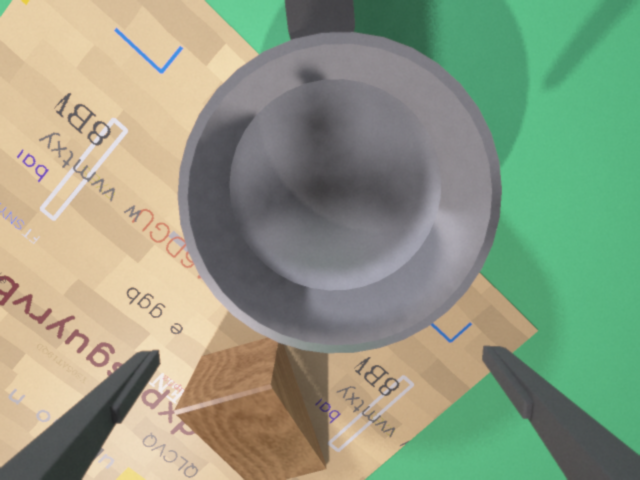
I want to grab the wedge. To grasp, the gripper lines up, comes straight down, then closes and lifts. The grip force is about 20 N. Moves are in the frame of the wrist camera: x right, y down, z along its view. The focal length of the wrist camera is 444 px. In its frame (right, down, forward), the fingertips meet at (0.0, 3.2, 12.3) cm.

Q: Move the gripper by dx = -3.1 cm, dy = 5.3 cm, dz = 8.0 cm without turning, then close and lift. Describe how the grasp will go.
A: It's held firmly, and lifts cleanly.
